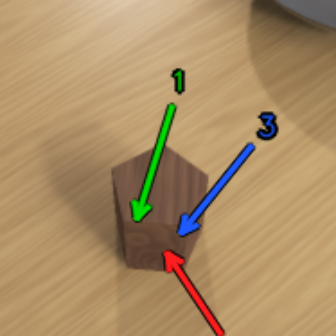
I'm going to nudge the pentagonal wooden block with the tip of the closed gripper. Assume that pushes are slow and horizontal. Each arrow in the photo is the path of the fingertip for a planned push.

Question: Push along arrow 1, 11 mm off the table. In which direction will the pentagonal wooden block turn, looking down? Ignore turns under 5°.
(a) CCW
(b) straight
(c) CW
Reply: a
